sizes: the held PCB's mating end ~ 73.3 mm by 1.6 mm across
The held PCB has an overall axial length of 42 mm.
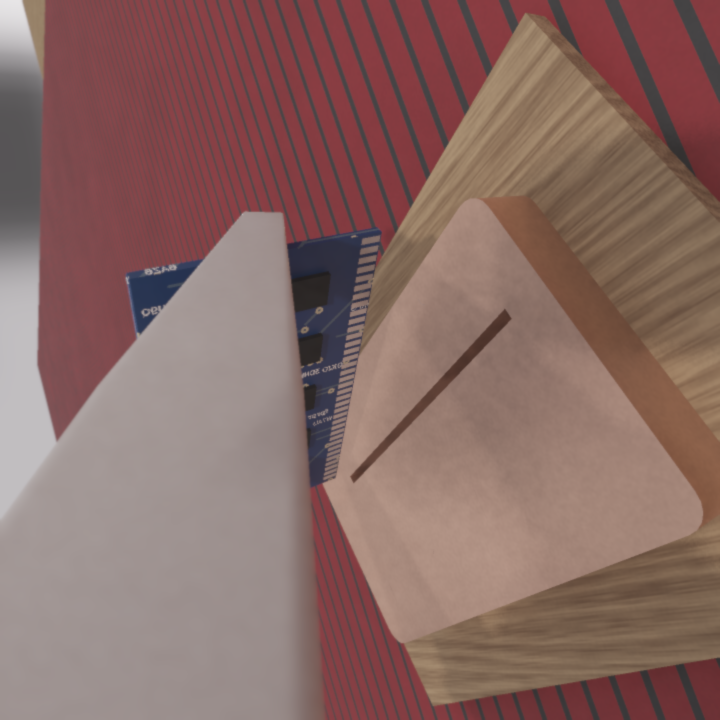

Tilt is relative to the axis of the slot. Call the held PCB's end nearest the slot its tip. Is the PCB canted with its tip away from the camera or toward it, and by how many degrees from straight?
Tip toward the camera, 6°
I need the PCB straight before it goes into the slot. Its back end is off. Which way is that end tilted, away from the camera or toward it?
Away from the camera.
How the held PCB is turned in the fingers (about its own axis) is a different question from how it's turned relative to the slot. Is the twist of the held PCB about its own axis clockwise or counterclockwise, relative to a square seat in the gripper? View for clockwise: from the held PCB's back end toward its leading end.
Clockwise
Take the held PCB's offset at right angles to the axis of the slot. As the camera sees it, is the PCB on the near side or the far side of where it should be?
the far side
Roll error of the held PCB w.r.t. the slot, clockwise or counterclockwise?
Counterclockwise
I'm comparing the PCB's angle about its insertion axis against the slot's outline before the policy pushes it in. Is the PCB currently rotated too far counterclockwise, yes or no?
Yes.
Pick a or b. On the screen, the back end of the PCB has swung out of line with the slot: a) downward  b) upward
a
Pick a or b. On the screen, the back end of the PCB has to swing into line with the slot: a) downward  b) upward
b
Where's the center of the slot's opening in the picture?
(412, 415)
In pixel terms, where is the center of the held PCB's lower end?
(353, 377)
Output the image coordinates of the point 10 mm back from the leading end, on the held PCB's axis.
(311, 390)
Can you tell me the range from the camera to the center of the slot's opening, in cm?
12.6 cm
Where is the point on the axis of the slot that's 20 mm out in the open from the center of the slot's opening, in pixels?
(335, 440)
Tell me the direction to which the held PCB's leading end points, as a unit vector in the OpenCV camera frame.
[0.86, -0.26, 0.44]
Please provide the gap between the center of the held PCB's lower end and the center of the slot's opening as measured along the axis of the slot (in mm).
9.4
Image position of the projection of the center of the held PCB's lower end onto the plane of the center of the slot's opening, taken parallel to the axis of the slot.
(387, 368)
